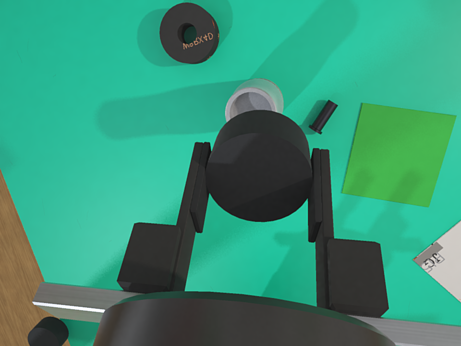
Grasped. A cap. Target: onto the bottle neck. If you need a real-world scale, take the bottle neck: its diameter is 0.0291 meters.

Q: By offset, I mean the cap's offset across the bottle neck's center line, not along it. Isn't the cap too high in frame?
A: No
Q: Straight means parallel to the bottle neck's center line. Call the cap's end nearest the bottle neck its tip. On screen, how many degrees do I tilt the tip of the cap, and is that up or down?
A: 18°, down
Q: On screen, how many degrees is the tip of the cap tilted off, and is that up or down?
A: 18°, up
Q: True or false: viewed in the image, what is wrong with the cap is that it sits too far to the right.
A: True
